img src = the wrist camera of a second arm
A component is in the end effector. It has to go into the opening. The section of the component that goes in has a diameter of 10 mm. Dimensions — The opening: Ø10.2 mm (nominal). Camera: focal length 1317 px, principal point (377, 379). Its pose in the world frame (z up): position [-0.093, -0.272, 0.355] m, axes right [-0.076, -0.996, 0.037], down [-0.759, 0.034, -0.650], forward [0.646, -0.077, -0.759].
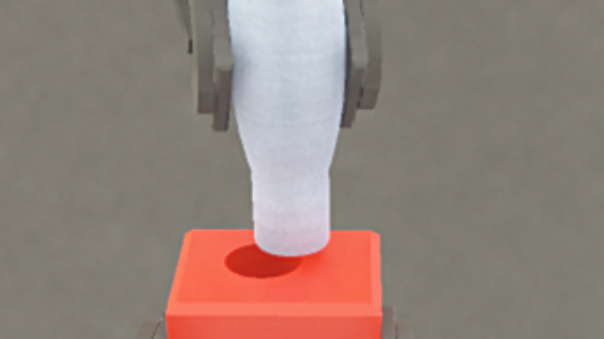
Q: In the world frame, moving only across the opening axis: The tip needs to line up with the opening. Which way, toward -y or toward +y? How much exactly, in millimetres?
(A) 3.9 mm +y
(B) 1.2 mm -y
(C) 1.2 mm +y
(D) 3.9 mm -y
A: A
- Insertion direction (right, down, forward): [-0.01, 0.84, 0.54]

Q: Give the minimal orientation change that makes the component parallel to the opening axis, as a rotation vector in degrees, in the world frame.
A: [0, -1, 0]

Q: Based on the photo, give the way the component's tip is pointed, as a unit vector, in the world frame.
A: [-0.31, 0.00, -0.95]
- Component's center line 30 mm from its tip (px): (286, 15)

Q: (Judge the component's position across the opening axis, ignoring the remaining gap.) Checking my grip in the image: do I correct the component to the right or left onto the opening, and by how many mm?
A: Left, 3.9 mm

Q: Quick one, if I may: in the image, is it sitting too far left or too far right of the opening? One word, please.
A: right
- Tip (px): (292, 240)
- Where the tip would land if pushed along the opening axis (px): (292, 249)

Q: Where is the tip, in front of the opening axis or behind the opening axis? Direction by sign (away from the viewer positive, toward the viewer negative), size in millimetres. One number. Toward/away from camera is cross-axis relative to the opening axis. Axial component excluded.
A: 3.1

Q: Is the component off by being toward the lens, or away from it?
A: Away from the lens, 3.1 mm.
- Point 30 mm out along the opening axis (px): (254, 35)

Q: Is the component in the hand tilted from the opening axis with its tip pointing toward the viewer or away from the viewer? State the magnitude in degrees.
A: Toward, 1°

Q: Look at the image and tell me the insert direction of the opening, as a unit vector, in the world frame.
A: [-0.29, 0.00, -0.96]
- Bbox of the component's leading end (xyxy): [256, 225, 327, 255]
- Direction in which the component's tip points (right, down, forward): [-0.01, 0.85, 0.53]
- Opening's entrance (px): (263, 260)
